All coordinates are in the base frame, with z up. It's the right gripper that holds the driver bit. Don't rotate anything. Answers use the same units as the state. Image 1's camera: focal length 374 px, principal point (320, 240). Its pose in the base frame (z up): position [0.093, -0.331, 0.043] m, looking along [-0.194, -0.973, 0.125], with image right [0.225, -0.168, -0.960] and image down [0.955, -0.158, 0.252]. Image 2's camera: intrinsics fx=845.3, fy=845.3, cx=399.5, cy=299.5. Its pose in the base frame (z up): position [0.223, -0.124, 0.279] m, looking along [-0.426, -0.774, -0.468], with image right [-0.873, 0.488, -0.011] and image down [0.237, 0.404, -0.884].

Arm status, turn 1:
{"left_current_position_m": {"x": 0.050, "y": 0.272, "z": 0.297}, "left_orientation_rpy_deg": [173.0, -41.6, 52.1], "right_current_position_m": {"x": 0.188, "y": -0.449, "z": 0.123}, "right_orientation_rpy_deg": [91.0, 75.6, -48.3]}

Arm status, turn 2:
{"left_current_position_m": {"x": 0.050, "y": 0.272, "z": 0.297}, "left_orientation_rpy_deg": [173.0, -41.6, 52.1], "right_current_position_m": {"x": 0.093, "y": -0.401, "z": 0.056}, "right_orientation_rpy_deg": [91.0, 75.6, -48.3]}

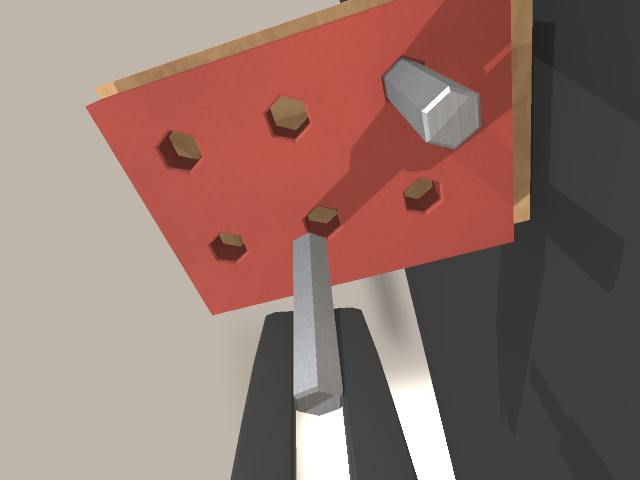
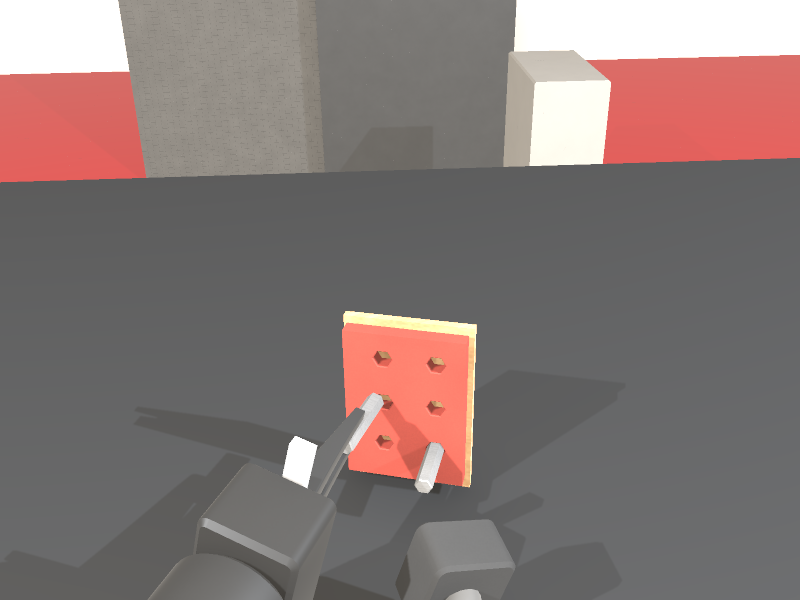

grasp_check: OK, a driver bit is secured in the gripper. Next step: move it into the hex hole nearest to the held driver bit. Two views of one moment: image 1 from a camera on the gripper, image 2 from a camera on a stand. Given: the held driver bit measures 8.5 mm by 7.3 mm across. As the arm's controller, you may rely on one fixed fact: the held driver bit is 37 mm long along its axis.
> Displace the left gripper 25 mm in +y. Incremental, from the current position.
{"x": 0.000, "y": 0.025, "z": 0.000}
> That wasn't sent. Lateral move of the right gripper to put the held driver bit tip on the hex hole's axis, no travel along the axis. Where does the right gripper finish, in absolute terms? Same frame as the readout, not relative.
{"x": 0.091, "y": -0.399, "z": 0.052}
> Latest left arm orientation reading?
[173.0, -41.6, 52.1]
